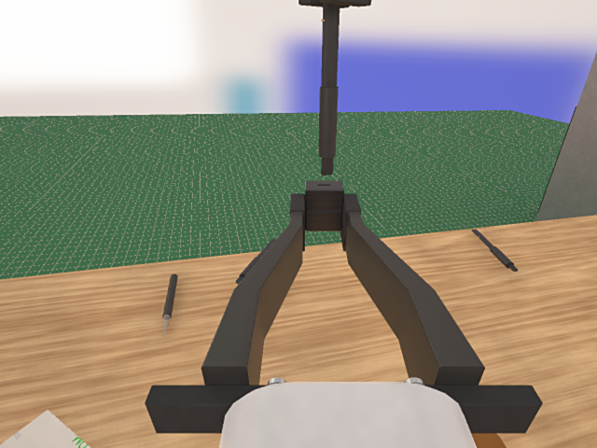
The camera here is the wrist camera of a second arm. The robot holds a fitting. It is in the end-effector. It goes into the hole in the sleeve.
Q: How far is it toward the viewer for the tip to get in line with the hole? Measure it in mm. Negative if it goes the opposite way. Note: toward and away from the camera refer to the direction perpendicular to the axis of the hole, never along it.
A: 0.7
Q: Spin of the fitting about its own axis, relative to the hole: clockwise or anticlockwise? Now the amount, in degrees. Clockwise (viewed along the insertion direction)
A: Can't tell exactly from this view: somewhere between 4 deg clockwise and 33 deg anticlockwise. I'd look again from closer, or from another side.
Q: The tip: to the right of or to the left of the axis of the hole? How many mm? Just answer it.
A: 1.1 mm right
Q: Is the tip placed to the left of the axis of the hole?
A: no
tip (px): x=326, y=174
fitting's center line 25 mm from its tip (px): x=327, y=124
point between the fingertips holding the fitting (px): x=335, y=5
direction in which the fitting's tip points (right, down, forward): [0.00, 0.90, 0.45]
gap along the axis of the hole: 5.3 mm
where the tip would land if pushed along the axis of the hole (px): x=326, y=184
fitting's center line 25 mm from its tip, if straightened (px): x=327, y=124
